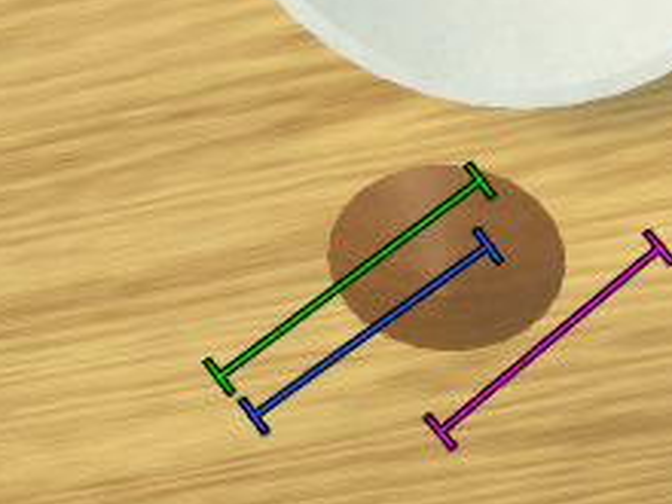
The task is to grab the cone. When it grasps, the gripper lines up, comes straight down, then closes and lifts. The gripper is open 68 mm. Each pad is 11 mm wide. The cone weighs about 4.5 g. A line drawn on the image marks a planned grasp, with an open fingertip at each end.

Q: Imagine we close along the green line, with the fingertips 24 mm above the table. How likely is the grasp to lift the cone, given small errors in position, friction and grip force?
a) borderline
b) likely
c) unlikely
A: c
